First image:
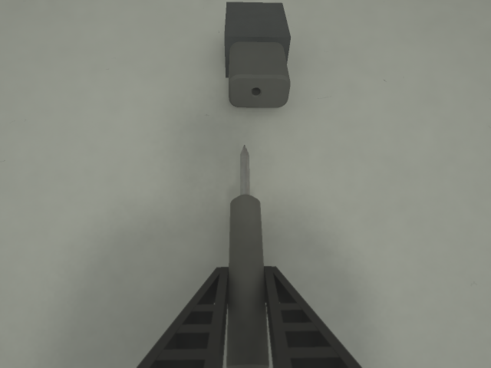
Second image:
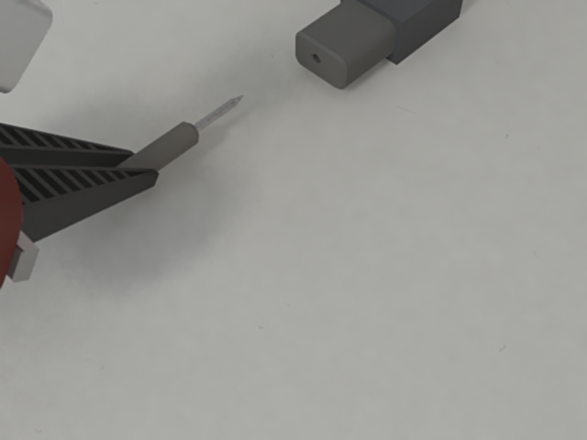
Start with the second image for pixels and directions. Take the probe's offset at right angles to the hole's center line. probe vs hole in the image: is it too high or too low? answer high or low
high
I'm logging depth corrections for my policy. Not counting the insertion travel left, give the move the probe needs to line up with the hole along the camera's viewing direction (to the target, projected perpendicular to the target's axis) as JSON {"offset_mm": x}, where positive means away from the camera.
{"offset_mm": -3.7}
